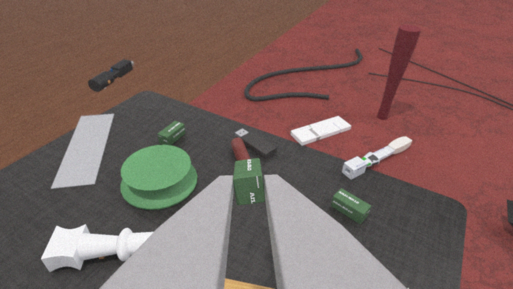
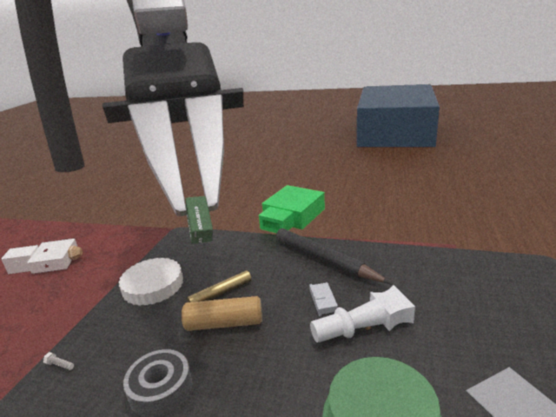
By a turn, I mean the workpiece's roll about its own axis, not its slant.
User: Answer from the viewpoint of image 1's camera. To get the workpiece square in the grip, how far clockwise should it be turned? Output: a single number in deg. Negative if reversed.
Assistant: 7

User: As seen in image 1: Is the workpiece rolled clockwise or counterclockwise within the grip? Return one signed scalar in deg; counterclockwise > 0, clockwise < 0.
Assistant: 7

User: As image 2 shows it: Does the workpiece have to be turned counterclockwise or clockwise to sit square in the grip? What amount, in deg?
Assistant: Counterclockwise, 7°

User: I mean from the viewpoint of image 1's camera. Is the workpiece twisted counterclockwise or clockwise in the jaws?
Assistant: Counterclockwise
